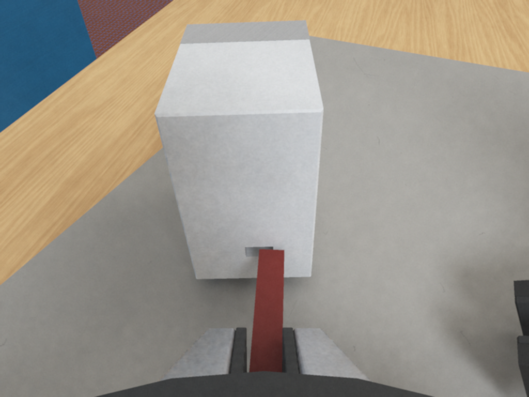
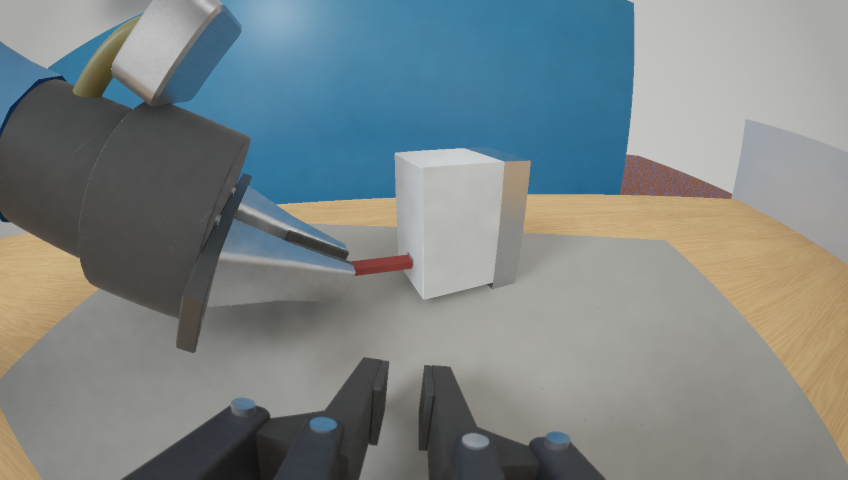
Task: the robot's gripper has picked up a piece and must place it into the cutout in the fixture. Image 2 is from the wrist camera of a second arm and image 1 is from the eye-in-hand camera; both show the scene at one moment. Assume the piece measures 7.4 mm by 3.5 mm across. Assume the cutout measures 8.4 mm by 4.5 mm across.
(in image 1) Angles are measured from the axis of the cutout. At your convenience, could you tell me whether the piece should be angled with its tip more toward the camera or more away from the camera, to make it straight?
Toward
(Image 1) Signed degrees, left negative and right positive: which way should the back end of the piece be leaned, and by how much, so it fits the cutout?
+3°
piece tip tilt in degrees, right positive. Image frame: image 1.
3
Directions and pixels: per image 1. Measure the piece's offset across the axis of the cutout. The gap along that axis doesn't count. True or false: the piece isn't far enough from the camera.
True
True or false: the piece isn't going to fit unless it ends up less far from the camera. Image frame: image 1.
False
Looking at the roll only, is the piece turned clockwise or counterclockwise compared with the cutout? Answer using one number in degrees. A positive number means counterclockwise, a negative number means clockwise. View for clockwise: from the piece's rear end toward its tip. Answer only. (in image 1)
-2
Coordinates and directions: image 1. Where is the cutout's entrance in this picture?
(259, 251)
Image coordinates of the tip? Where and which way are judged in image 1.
(271, 253)
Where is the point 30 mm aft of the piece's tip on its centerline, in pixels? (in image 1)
(266, 349)
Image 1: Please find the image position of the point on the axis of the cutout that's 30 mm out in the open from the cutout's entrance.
(258, 347)
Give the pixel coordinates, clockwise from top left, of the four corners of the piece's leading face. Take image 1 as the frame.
(259, 249), (284, 250), (284, 258), (259, 257)
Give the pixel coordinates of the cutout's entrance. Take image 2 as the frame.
(410, 258)
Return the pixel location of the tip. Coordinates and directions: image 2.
(410, 261)
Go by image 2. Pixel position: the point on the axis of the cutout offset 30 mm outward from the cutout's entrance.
(349, 270)
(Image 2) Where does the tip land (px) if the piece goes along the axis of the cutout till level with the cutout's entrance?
(413, 260)
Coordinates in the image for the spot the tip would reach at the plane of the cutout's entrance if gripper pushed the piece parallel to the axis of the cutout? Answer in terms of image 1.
(271, 249)
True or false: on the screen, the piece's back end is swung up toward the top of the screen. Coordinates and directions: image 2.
True
